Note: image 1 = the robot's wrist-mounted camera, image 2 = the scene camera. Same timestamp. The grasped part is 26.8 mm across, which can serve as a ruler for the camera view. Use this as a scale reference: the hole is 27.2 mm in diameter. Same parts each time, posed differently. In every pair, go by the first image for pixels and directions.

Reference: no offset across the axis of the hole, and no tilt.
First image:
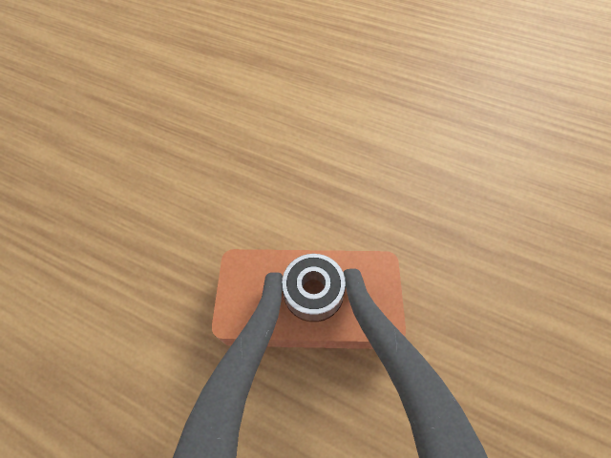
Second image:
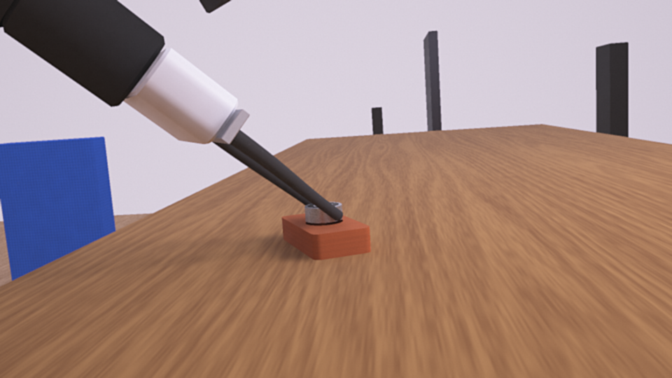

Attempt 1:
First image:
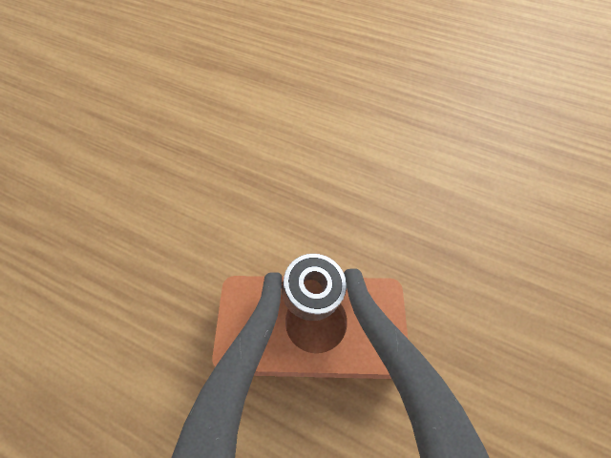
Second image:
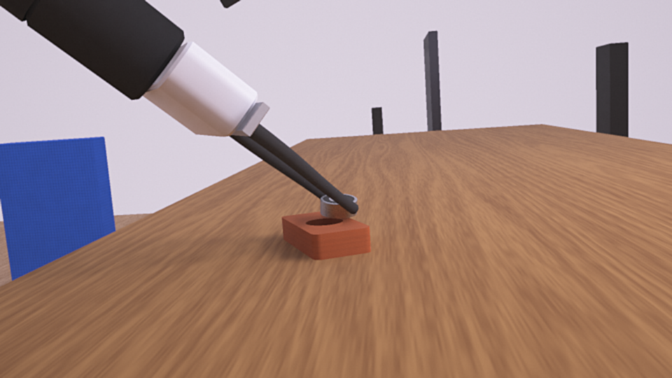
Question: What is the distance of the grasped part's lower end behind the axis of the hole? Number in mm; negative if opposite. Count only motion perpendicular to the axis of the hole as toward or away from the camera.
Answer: 12
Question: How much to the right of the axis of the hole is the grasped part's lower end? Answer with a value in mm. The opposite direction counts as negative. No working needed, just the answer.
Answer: -2
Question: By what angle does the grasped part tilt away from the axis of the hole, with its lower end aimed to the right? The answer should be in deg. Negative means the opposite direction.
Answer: -10
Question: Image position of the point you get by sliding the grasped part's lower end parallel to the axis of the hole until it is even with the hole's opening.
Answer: (311, 294)
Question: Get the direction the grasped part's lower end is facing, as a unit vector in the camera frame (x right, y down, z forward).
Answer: [-0.15, 0.48, 0.87]

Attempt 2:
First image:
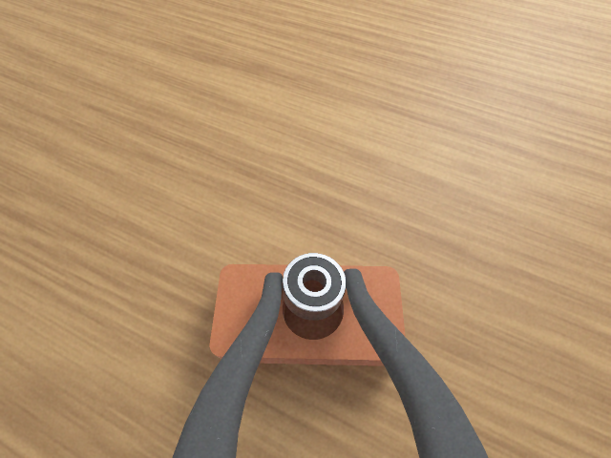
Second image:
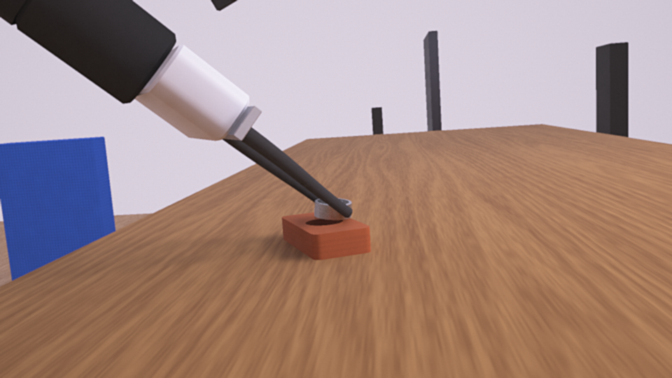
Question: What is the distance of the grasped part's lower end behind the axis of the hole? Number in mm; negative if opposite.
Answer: 7
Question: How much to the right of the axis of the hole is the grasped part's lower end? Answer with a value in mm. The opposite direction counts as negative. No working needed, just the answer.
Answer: 0
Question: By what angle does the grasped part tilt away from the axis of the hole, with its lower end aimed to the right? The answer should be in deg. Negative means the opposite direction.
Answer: -5
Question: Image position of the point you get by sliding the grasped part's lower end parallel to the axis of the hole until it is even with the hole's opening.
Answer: (312, 293)
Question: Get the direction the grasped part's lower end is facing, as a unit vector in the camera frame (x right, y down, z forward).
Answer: [-0.06, 0.54, 0.84]

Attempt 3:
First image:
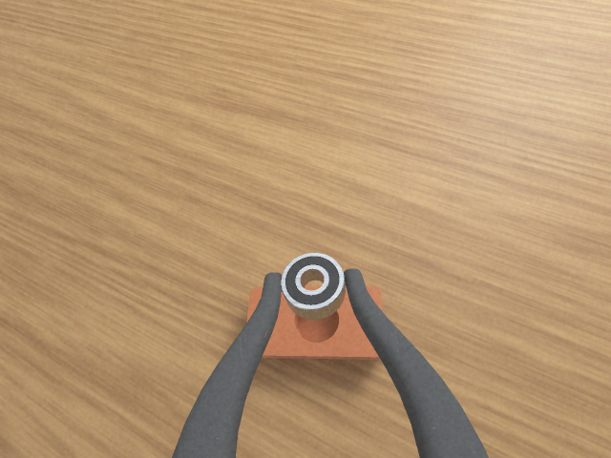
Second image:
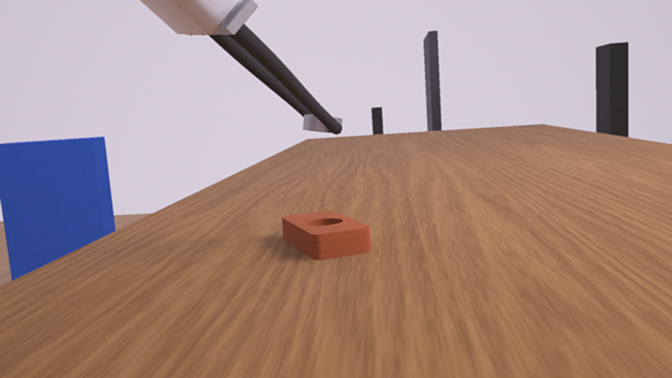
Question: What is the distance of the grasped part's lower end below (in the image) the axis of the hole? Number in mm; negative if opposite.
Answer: 0
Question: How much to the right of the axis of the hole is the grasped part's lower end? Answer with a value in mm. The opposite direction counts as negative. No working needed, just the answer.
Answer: 7
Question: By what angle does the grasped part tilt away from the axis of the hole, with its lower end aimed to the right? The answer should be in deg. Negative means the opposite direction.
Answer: 0
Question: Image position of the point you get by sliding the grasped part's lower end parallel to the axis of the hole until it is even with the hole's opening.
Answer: (327, 318)
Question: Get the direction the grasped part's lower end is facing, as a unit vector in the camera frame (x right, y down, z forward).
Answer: [0.14, 0.58, 0.80]
